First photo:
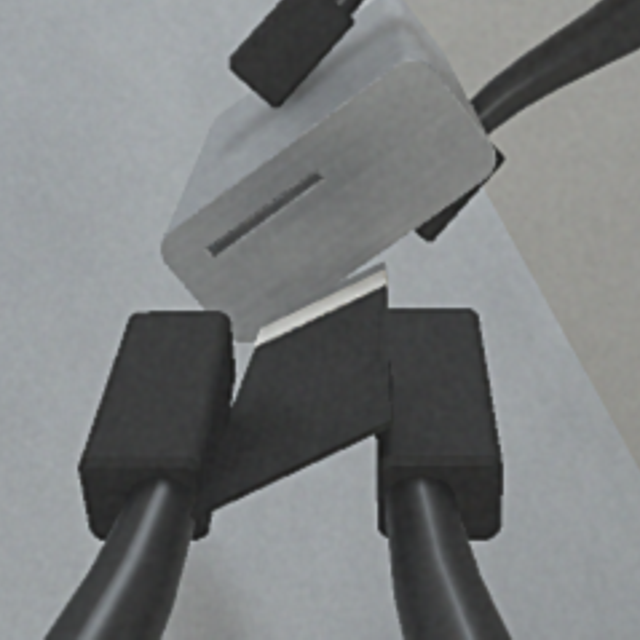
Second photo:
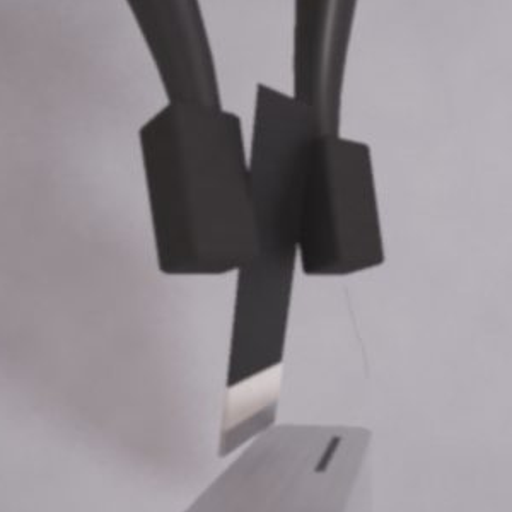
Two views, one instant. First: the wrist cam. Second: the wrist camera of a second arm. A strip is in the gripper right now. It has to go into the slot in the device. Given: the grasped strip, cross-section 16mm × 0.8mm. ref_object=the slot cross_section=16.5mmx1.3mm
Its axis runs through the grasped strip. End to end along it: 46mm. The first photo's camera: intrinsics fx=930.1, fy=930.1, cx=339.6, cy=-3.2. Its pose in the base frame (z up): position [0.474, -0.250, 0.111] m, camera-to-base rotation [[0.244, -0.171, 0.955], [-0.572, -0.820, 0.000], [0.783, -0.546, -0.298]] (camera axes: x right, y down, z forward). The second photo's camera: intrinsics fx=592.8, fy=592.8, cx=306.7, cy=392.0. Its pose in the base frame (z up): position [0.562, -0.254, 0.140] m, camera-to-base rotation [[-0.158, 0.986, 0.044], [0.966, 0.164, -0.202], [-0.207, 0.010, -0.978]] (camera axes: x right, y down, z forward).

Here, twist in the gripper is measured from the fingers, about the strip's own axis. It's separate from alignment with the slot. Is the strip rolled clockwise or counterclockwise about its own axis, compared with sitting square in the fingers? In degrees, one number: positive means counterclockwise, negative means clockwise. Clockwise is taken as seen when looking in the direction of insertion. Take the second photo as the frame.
25
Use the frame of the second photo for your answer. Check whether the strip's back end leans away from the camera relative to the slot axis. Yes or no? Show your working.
If it were straight, the strip would be seen about 73° from end-on
It's seen about 65° from end-on
Its back end leans 73 - 65 = 8° towards the camera, so its tip points away from the camera
=> No
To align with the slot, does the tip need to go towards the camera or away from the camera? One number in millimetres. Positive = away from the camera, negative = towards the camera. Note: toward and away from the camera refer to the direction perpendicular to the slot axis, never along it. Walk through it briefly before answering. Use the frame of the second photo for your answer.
The second photo: tip at x=248, y=438, slot at x=328, y=451
The first photo: tip at x=325, y=292, slot at x=264, y=215
Let g be the gap along the axis, d the offset away from the second photo's camera, and s the offset to the right in the second photo
s ≈ -11.5 mm
In the second photo it looks 2.1 mm out along the axis: 0.95 g + 0.31 d + 0.02 s = 2.1
In the first photo it looks 7.7 mm out along the axis: 0.39 g + 0.81 d - 0.43 s = 7.7
Solving: g = 1.6 mm, d = 2.6 mm
=> -2.6
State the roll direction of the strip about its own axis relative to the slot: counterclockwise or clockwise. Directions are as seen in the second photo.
Clockwise
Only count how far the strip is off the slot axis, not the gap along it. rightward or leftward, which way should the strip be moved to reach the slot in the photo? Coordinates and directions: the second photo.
rightward
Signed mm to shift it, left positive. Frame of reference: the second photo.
-11.5 mm
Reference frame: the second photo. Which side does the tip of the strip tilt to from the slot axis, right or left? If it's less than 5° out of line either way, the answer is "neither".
Left
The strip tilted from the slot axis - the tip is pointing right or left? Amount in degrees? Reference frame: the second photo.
9° left
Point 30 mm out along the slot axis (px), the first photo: x=239, y=349
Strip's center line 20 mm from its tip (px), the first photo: x=315, y=349
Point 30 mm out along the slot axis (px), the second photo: x=324, y=235
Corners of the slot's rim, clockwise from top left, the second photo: x=333, y=434, x=341, y=434, x=322, y=471, x=312, y=470
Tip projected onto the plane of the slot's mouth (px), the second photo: x=249, y=448
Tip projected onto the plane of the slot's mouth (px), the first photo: x=326, y=286
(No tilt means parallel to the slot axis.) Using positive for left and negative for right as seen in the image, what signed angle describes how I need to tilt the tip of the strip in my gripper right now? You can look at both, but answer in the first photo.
4°
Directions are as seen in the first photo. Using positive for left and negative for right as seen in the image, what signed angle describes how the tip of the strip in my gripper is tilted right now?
-4°
